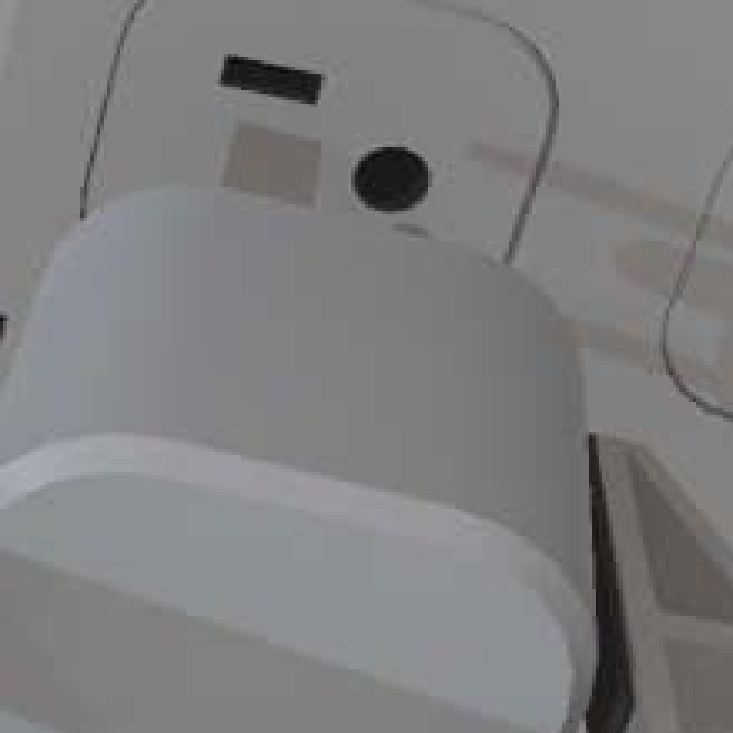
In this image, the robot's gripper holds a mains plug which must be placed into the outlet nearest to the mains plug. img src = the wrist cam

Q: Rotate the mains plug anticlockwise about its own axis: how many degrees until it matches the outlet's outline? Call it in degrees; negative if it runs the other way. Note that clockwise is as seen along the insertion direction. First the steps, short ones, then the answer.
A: Across its tip, its midline runs from (216, 199) to (435, 254)
Matched to the outlet, that would run from (216, 199) to (435, 254)
So it's rolled about 0°
=> 0
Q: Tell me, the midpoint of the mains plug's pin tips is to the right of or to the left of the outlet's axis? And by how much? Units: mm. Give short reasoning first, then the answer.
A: Tip at (326, 227), outlet at (317, 163)
Gap along the axis ≈ 8.5 mm
Pushed straight in, it lands at (328, 161)
Its miss has a component of 10.8 px to the right
Scale that way ≈ 13.08 px/mm
Offset = 10.8 / 13.08 = 0.8 mm
=> 0.8 mm right
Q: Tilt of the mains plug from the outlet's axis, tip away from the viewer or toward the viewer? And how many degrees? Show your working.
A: Tip at (326, 227)
30 mm back along its center line: (281, 517)
If it were straight, that would be at (316, 525)
The difference has a component of 6.1 px toward the viewer
At about 13.32 px/mm, that's 6.1 / 13.32 = 0.5 mm
Its rear end leans asin(0.5 / 30) = 1° that way, so its tip points away from the viewer
=> 1 degree away
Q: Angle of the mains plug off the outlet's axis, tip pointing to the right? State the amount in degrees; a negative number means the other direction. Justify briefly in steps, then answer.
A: Tip at (326, 227)
30 mm back along its center line: (281, 517)
If it were straight, that would be at (316, 525)
The difference has a component of 34.6 px to the left
At about 17.01 px/mm, that's 34.6 / 17.01 = 2.0 mm
Its rear end leans asin(2.0 / 30) = 4° that way, so its tip points to the right
=> 4
